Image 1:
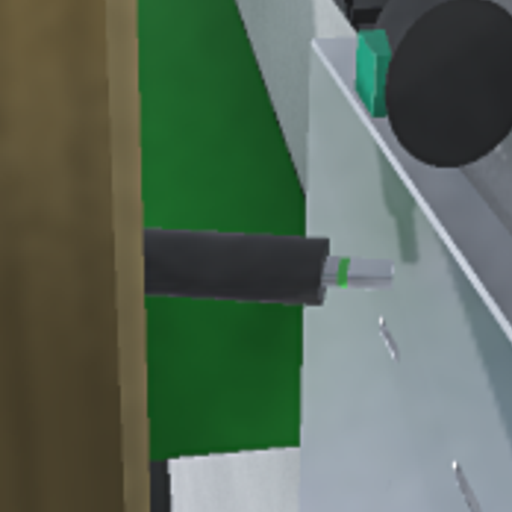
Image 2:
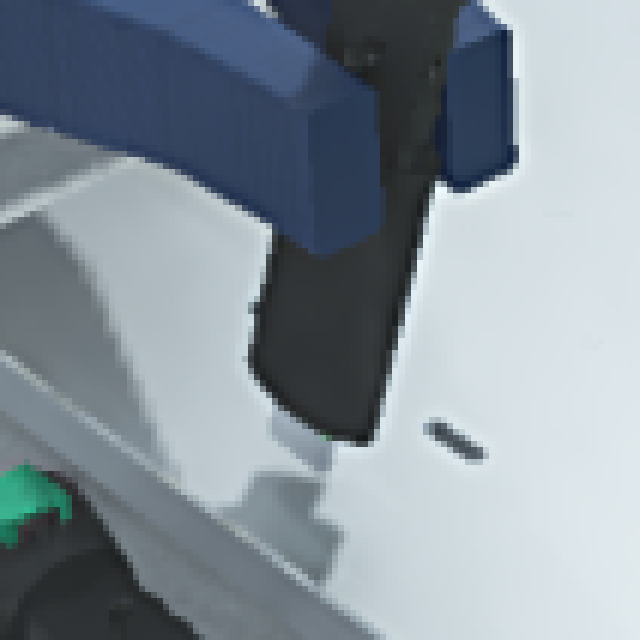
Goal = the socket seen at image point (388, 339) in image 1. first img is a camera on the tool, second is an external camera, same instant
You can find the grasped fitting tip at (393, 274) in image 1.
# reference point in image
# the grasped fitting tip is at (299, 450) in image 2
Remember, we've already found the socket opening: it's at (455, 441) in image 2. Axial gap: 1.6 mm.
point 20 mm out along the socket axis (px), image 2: (438, 216)
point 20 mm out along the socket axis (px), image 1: (187, 357)
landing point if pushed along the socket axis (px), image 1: (410, 273)
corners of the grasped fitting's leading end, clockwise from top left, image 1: (394, 258), (393, 271), (392, 292), (392, 278)
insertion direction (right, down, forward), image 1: [0.99, -0.06, 0.11]

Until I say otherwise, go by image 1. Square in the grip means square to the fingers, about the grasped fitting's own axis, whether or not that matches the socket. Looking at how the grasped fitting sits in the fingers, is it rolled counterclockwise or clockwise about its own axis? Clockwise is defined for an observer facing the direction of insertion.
counterclockwise
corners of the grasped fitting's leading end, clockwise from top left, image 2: (264, 432), (275, 423), (334, 468), (323, 477)

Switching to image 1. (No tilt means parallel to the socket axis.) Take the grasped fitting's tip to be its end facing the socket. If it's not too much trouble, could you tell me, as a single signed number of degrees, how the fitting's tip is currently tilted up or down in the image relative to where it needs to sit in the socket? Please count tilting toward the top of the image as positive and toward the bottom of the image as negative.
-9°

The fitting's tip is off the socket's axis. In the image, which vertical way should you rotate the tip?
Up
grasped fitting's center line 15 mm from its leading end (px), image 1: (230, 265)
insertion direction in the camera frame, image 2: [0.05, 0.87, 0.49]
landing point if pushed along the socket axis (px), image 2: (301, 468)

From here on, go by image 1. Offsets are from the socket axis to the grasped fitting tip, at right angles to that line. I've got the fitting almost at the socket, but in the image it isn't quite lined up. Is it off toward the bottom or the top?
top
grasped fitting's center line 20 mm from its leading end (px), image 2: (339, 268)

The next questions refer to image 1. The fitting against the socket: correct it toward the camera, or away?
away

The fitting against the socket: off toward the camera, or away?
toward the camera

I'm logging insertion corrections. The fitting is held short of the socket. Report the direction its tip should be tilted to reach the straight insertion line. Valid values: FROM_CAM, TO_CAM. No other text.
FROM_CAM

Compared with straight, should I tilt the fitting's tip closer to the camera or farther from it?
Farther from the camera.
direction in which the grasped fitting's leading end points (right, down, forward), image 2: [-0.17, 0.73, 0.67]
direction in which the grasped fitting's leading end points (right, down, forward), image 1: [0.98, 0.03, -0.20]

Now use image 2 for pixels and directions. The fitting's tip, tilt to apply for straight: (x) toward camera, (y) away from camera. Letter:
x

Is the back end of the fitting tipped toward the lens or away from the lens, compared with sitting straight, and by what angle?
Toward the lens, 14°
